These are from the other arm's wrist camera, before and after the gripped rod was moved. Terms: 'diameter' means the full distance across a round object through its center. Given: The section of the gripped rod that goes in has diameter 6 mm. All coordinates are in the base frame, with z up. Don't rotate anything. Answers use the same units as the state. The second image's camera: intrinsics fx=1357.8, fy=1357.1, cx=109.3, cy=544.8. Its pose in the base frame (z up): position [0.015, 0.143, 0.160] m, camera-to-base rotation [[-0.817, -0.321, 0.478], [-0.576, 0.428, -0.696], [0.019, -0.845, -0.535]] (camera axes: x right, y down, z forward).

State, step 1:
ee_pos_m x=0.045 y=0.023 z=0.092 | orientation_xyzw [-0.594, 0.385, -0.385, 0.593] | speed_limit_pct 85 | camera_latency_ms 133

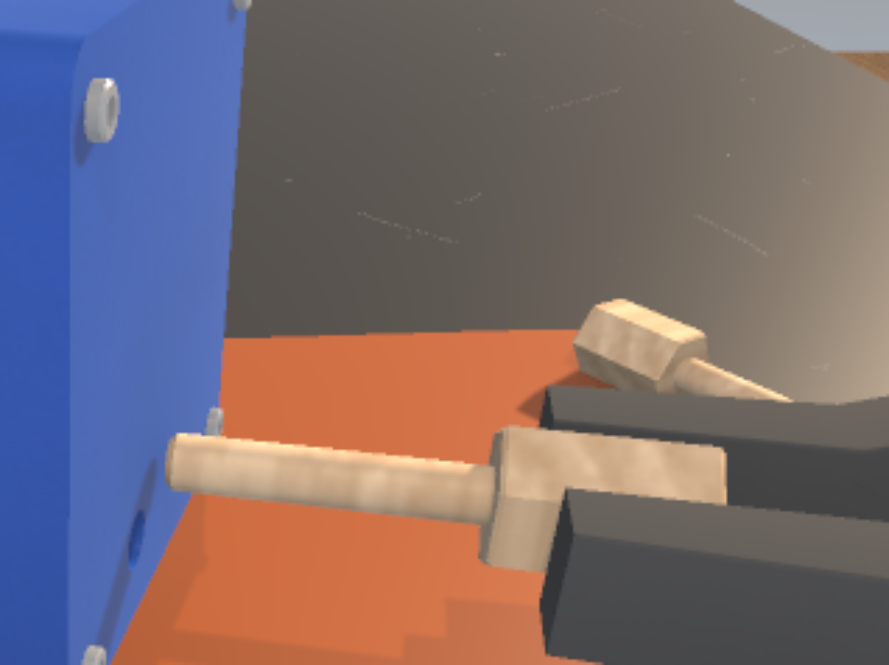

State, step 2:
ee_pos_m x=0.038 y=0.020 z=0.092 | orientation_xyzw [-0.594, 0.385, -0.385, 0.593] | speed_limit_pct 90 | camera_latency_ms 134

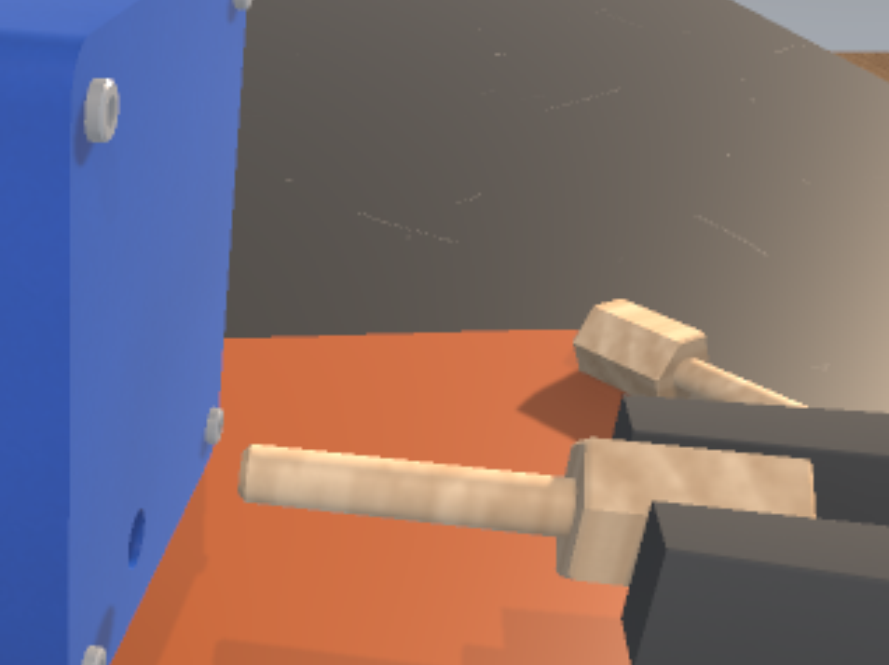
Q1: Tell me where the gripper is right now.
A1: x=0.038 y=0.020 z=0.092
